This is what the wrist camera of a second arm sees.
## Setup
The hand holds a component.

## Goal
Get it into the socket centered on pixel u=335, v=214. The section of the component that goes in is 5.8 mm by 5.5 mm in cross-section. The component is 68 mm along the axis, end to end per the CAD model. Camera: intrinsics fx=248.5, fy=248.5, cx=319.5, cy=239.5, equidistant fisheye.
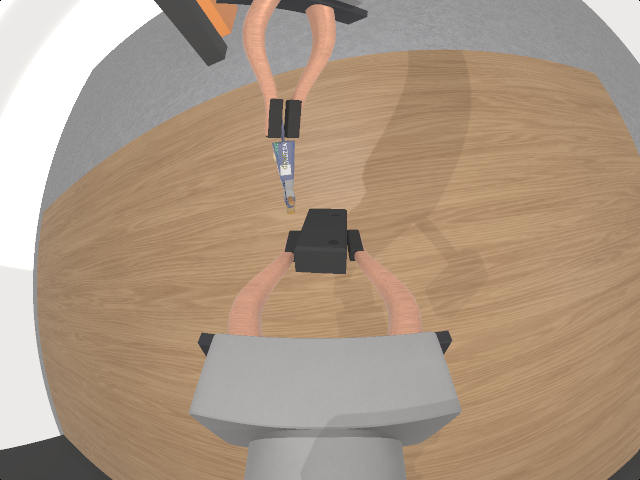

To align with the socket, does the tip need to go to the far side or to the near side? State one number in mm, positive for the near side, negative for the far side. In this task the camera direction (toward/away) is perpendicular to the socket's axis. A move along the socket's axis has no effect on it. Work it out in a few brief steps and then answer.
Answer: Tip at (291, 213), socket at (335, 214)
Gap along the axis ≈ 0.3 mm
Pushed straight in, it lands at (291, 213)
Its miss has a component of 2.4 px to the far side
Scale that way ≈ 0.54 px/mm
Offset = 2.4 / 0.54 = 4.4 mm
Answer: 4.4

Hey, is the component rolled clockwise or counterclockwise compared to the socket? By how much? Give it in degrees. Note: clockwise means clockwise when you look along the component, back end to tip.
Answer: Hard to tell from this view: somewhere between 6° counterclockwise and 64° counterclockwise. A closer look or another angle would help.

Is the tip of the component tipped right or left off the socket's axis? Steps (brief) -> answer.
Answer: Tip at (291, 213)
50 mm back along its center line: (283, 142)
If it were straight, that would be at (287, 142)
The difference has a component of 4.3 px left
At about 1.52 px/mm, that's 4.3 / 1.52 = 2.8 mm
Its back end leans asin(2.8 / 50) = 3° that way, so its tip points right
Answer: right

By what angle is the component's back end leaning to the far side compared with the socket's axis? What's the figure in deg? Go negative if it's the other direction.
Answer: 1
